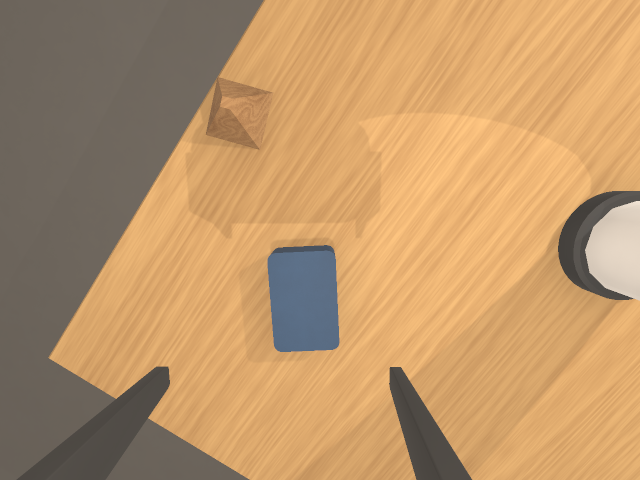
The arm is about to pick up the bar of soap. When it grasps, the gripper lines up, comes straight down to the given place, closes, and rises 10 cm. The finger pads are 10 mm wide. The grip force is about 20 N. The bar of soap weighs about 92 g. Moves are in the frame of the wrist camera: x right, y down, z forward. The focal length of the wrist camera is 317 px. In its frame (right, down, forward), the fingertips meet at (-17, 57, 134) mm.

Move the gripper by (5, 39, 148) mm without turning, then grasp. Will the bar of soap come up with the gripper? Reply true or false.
false

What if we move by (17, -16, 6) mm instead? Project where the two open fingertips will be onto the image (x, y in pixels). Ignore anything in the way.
(214, 334) and (425, 334)

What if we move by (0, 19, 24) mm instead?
(191, 392) and (378, 392)

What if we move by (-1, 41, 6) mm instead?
(172, 464) and (383, 465)

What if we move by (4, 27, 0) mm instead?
(178, 438) and (398, 440)
